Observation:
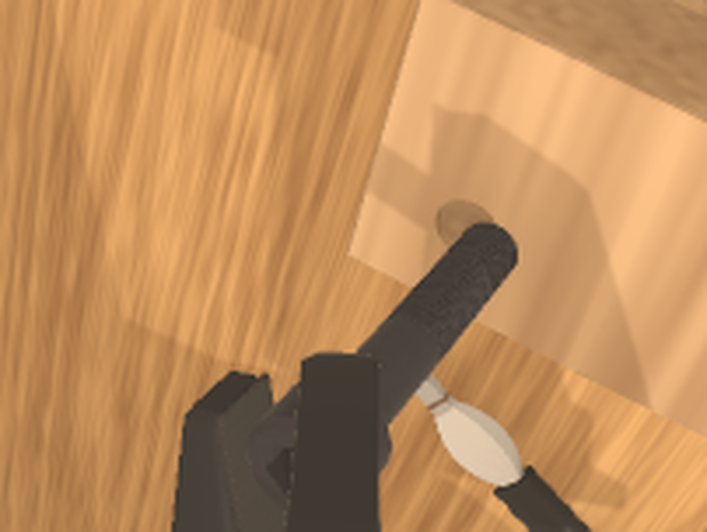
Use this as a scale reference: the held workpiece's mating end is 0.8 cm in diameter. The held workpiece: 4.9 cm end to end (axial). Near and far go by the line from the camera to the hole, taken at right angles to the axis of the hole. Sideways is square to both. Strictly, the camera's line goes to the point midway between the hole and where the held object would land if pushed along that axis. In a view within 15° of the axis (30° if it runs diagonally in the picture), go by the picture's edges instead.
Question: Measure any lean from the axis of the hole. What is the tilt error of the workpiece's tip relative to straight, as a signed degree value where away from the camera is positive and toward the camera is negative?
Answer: +5°
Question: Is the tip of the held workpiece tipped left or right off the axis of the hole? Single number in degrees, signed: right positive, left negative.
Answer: 3
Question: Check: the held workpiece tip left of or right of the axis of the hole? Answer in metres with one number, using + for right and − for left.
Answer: 0.004
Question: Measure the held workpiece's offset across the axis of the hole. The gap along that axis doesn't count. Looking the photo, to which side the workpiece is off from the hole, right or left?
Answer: Right
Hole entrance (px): (467, 229)
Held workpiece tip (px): (490, 248)
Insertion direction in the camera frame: [0.42, -0.49, 0.76]
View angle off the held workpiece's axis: 35°
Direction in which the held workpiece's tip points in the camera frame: [0.42, -0.40, 0.81]
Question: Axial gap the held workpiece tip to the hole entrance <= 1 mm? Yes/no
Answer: Yes
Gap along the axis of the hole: 0.001 m
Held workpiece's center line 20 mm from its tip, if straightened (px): (424, 341)
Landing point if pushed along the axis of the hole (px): (491, 246)
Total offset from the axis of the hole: 0.004 m
